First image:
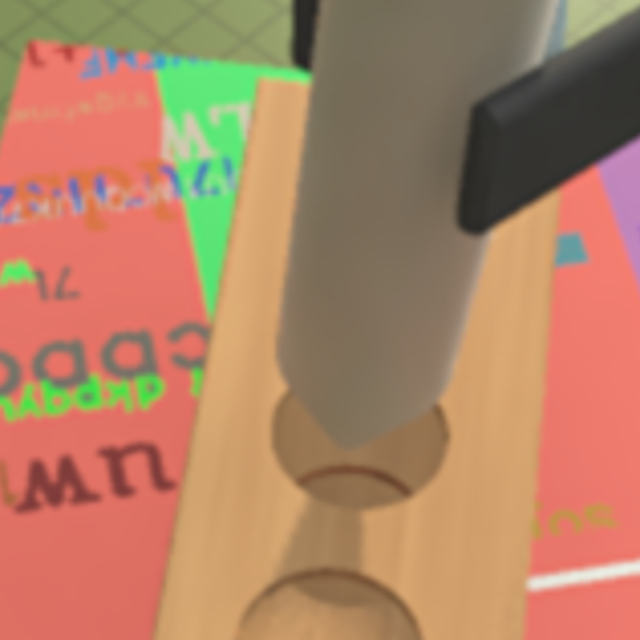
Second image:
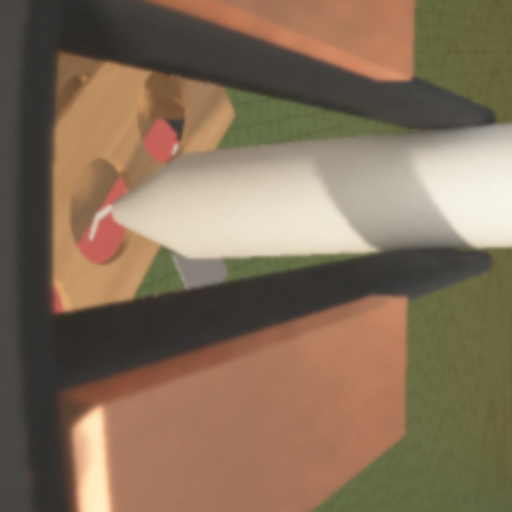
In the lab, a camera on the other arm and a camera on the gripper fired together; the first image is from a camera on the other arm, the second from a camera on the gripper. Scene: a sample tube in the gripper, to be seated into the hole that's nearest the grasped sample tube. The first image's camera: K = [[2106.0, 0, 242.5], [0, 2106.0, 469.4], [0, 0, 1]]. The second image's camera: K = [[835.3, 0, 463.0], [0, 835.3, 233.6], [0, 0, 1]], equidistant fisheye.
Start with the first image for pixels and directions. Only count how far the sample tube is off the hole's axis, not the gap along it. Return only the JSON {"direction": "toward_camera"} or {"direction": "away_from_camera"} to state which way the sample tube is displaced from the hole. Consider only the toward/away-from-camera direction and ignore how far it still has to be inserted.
{"direction": "toward_camera"}
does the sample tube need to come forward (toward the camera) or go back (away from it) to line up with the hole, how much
back, 1.2 mm
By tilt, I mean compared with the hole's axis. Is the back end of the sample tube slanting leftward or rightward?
It slants rightward.
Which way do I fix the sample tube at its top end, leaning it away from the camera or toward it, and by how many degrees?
Away from the camera, 3°
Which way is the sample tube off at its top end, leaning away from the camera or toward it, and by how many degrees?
Toward the camera, 3°
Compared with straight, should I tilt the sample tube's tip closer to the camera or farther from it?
Closer to the camera.
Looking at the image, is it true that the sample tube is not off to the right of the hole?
Yes
